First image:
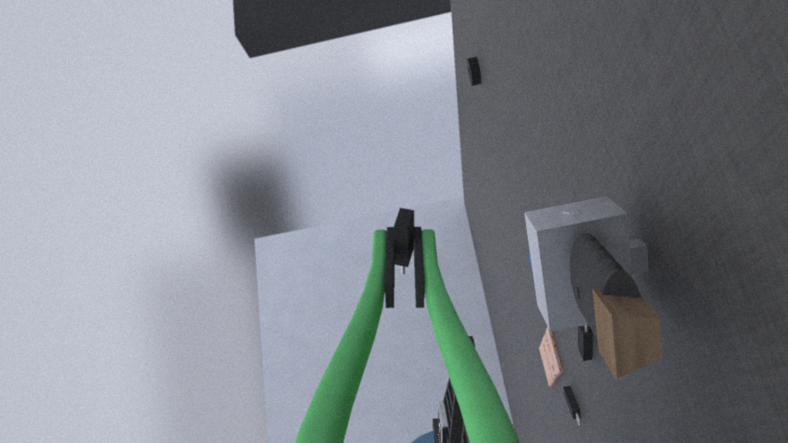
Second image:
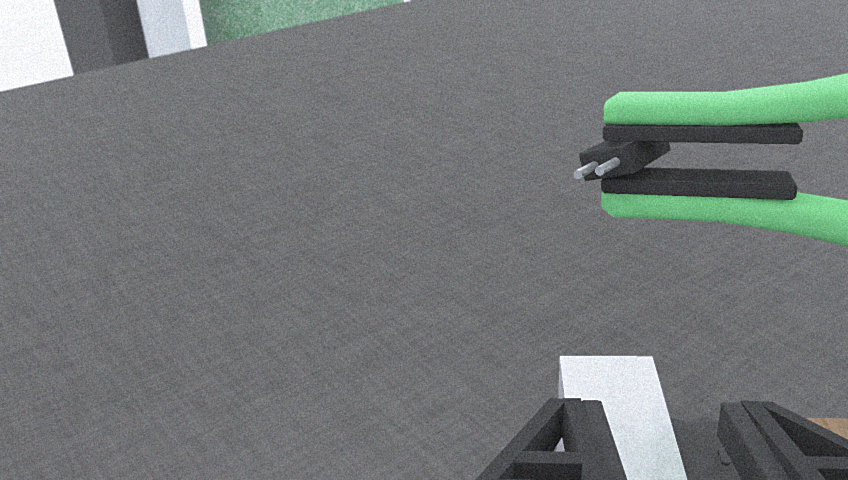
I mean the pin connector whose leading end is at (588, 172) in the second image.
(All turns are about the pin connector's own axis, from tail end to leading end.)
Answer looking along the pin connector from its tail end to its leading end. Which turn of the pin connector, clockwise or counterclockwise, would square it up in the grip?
Counterclockwise
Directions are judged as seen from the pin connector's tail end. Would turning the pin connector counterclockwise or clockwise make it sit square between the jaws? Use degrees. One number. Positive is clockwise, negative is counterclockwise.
-14
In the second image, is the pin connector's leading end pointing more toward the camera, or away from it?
Toward
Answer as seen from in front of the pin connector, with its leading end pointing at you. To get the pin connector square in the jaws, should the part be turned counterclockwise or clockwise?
Clockwise
